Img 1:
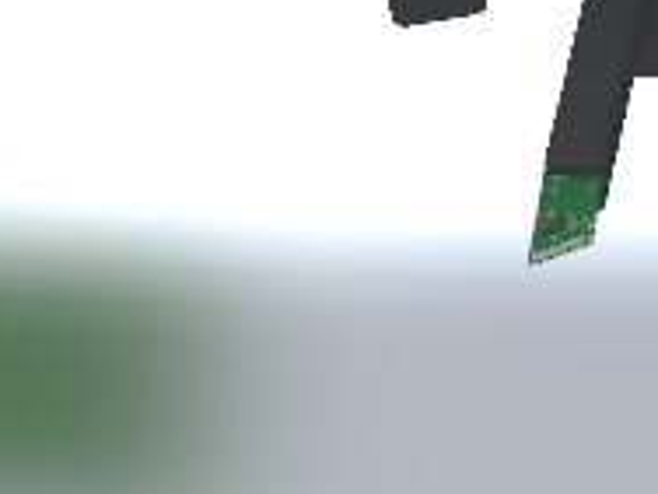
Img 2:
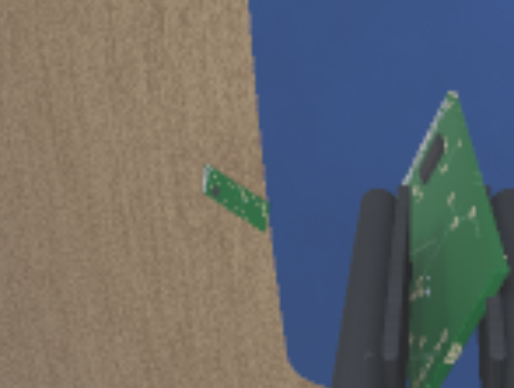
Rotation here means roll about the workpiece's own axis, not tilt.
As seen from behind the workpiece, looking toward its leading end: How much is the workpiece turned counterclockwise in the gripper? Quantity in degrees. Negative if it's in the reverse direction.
-25
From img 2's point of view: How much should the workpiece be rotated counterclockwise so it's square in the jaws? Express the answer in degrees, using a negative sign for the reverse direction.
+25
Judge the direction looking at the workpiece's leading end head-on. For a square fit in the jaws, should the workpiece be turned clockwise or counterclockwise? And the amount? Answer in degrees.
Clockwise, 25 deg
